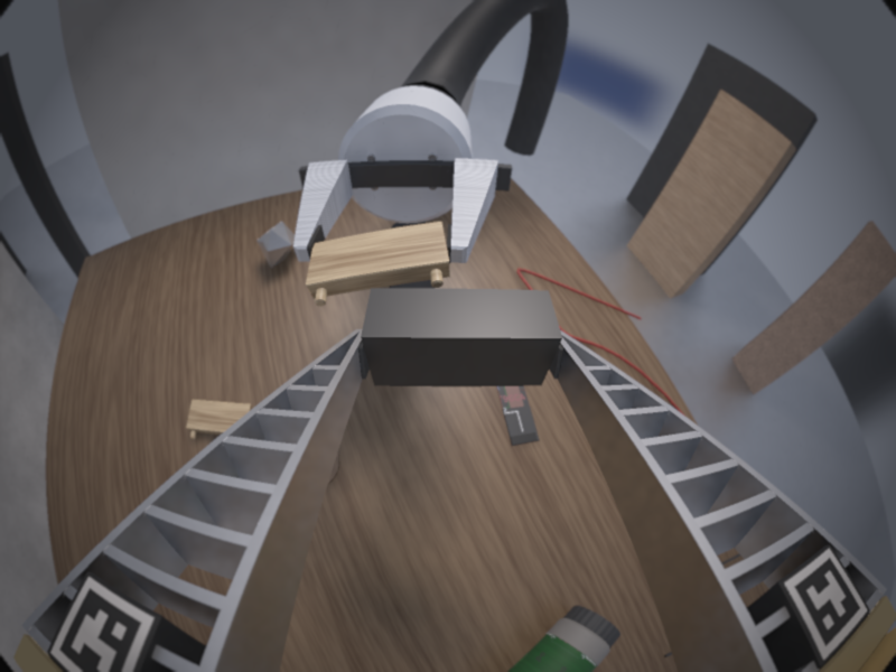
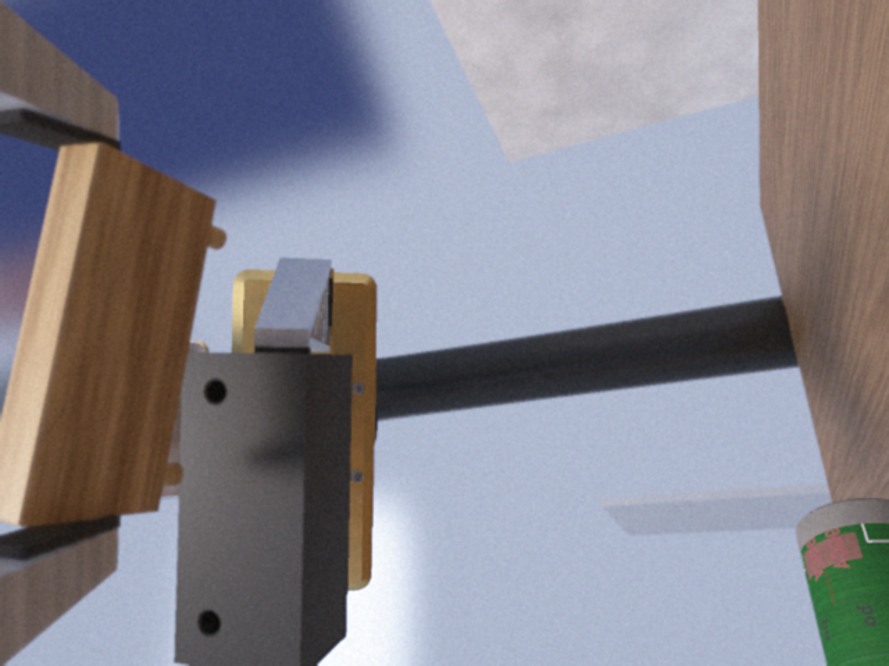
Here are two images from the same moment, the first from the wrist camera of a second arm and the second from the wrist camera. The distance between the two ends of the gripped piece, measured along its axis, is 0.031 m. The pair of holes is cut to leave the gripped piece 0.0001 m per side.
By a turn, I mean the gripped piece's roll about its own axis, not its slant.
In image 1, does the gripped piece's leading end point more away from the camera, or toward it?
toward

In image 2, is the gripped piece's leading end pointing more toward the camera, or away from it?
away

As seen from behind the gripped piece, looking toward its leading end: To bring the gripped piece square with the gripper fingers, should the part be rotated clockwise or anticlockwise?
anticlockwise
